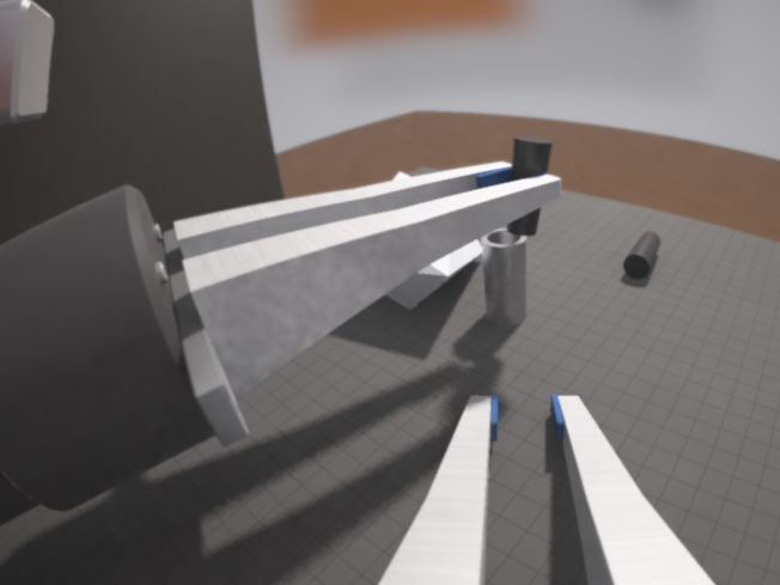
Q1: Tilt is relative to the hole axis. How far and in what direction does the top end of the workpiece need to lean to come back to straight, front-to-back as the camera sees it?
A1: 4.9° toward the camera
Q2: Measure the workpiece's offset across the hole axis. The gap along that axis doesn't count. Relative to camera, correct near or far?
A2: Far
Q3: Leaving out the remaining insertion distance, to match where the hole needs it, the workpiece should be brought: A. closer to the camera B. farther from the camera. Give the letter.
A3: B
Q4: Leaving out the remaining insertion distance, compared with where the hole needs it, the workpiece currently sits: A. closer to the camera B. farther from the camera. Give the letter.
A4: A
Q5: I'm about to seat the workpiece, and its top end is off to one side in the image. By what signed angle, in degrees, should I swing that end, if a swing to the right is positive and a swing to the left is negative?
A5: -8.0°
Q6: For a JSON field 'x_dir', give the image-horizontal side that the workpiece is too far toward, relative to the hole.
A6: right
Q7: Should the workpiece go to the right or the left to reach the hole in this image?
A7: The left
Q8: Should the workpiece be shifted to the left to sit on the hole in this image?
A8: Yes
